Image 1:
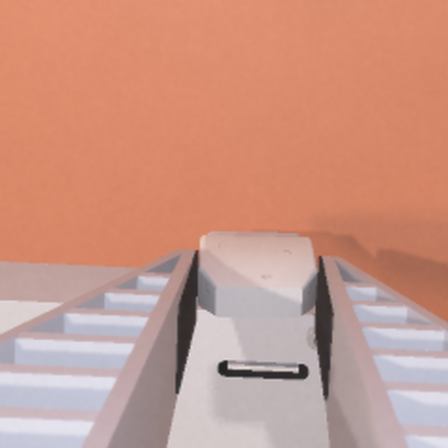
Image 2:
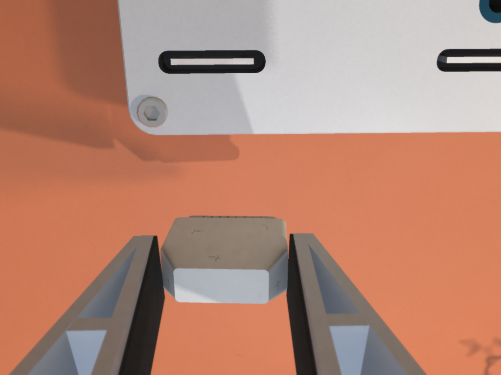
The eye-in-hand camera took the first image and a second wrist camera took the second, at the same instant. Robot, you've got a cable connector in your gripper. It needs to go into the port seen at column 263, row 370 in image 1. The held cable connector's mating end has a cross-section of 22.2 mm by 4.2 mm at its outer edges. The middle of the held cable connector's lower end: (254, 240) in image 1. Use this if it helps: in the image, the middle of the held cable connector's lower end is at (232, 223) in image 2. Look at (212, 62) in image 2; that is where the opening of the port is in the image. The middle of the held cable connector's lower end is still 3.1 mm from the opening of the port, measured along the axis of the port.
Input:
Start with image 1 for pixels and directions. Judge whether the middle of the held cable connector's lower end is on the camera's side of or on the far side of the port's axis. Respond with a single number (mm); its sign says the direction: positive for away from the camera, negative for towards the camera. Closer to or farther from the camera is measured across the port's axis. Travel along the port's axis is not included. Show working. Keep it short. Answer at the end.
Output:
Leading end at (254, 240), port at (263, 370)
Gap along the axis ≈ 3.1 mm
Pushed straight in, it lands at (254, 234)
Its miss has a component of 135.2 px towards the camera
Scale that way ≈ 3.67 px/mm
Offset = 135.2 / 3.67 = 36.8 mm
=> -36.8

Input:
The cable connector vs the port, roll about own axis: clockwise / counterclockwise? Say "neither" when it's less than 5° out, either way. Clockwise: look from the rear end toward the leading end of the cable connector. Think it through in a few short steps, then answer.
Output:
Across its leading end, its midline runs from (205, 238) to (302, 241)
Matched to the port, that would run from (205, 238) to (302, 241)
So it's rolled about 0°
=> neither

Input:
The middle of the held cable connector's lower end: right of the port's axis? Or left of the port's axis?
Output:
left

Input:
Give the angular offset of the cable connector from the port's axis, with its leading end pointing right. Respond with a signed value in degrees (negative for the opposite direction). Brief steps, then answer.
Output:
Leading end at (254, 240)
20 mm back along its center line: (257, 283)
If it were straight, that would be at (251, 281)
The difference has a component of 6.0 px right
At about 4.85 px/mm, that's 6.0 / 4.85 = 1.2 mm
Its rear end leans asin(1.2 / 20) = 3° that way, so its leading end points left
=> -3
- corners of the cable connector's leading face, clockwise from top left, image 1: (206, 230), (302, 232), (301, 249), (205, 247)
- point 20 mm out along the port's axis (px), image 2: (206, 74)
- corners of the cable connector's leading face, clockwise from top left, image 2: (185, 214), (279, 216), (279, 232), (186, 231)
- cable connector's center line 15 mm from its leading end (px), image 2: (227, 253)
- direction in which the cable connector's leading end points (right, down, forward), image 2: [0.04, -0.34, 0.94]
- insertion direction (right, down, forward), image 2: [-0.02, -0.37, 0.93]
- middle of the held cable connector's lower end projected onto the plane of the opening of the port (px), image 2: (232, 218)
